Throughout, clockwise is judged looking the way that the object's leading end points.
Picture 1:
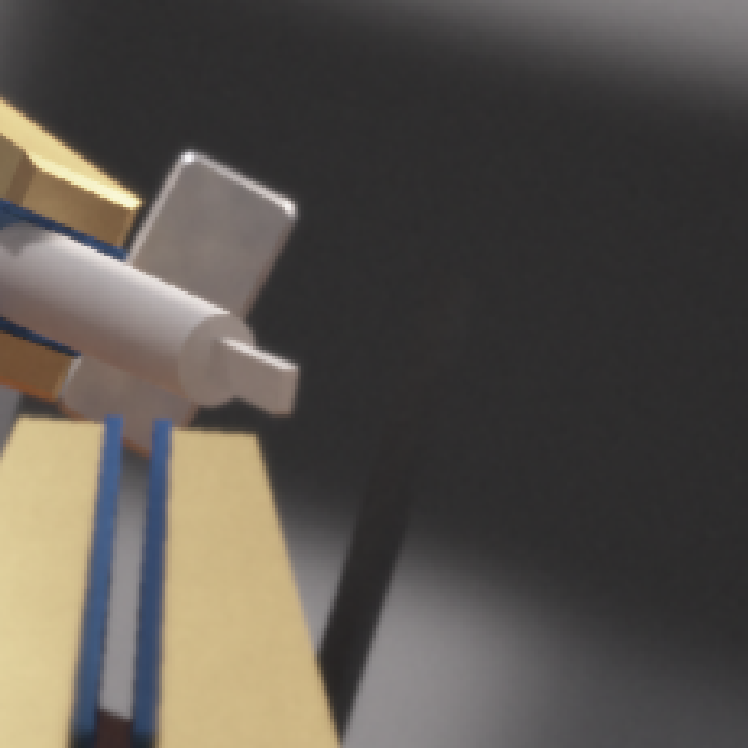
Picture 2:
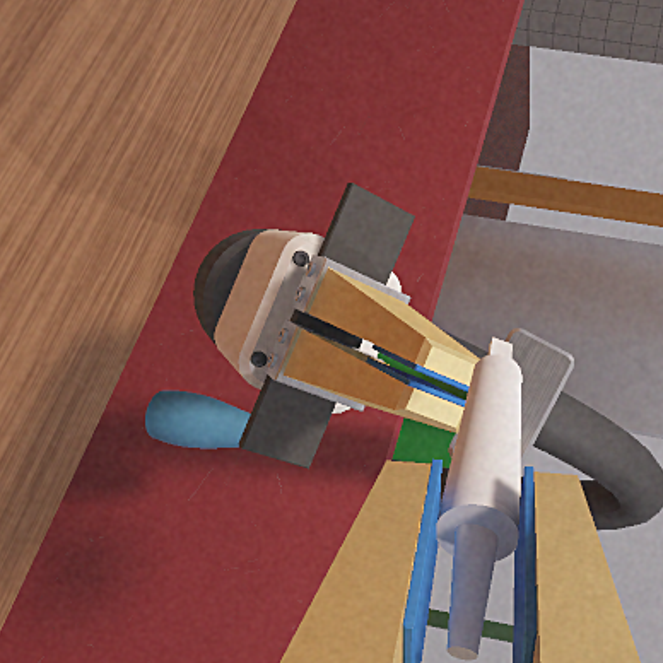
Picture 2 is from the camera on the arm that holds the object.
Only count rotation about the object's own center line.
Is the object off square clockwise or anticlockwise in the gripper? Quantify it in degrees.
16° clockwise

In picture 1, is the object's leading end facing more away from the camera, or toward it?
Toward
